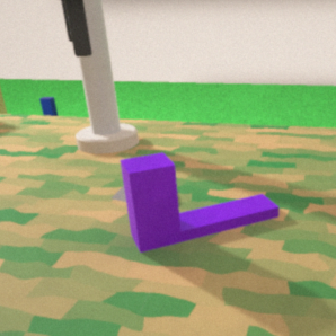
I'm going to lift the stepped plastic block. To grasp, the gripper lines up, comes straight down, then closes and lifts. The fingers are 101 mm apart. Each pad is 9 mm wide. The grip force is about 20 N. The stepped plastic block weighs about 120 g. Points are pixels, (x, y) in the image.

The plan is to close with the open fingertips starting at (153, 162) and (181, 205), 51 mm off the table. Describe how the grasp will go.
It's held firmly, and lifts cleanly.
